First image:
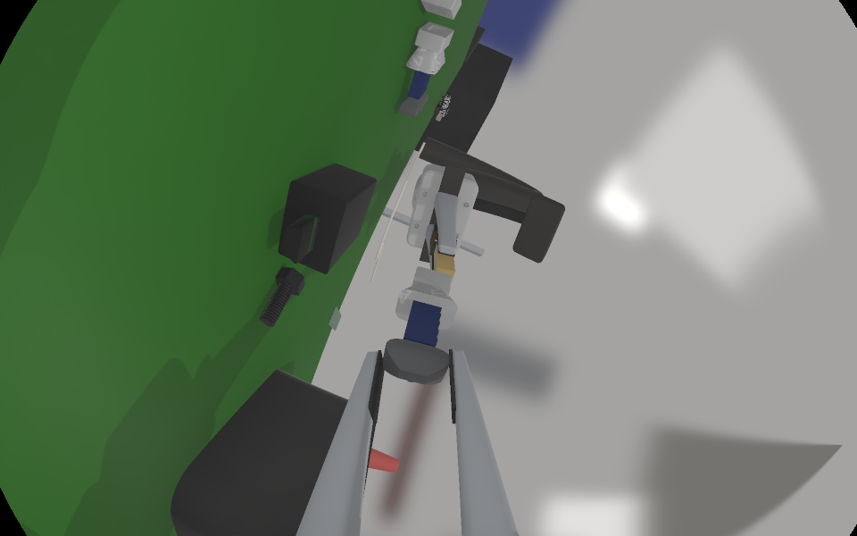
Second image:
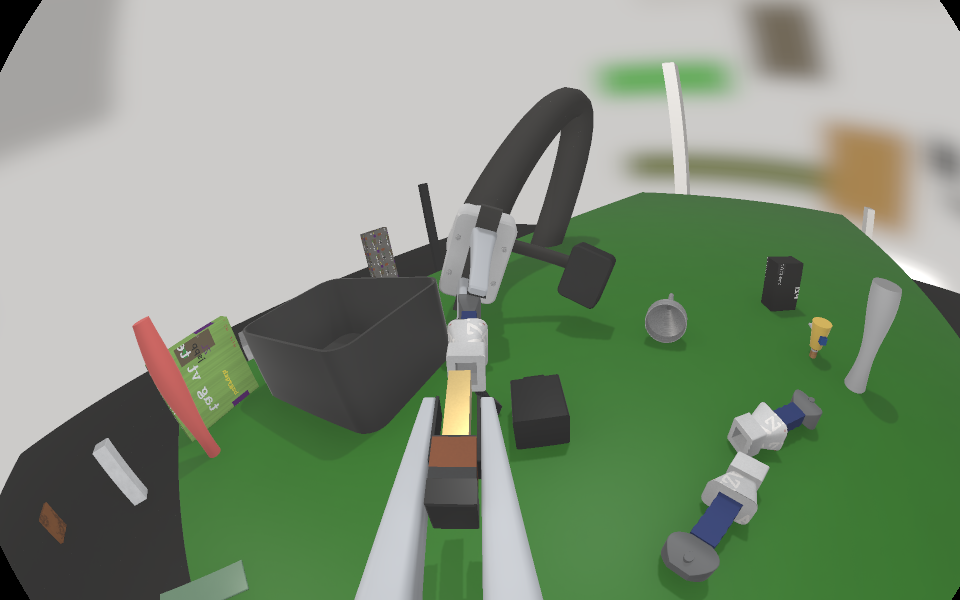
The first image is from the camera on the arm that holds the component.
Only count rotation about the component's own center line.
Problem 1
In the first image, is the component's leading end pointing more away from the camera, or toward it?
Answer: Away
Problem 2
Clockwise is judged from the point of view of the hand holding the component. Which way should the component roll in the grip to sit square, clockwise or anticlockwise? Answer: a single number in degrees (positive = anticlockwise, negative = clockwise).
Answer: 16
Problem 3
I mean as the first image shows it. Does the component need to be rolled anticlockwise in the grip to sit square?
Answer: Yes
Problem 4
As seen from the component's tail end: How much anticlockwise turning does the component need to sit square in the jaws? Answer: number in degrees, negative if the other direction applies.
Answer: 16
